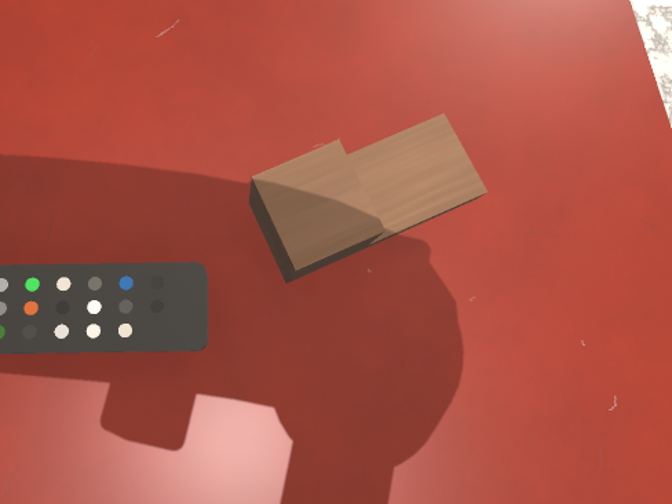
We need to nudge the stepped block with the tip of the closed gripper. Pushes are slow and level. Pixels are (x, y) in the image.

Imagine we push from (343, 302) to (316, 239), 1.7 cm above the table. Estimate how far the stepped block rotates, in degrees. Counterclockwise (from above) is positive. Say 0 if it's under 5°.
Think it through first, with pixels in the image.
In the image, it goes mostly up.
The center of mass is at (340, 204).
The push's line passes left of the center of mass.
Pushing up, left of the center of mass, turns it clockwise.
Answer: -20
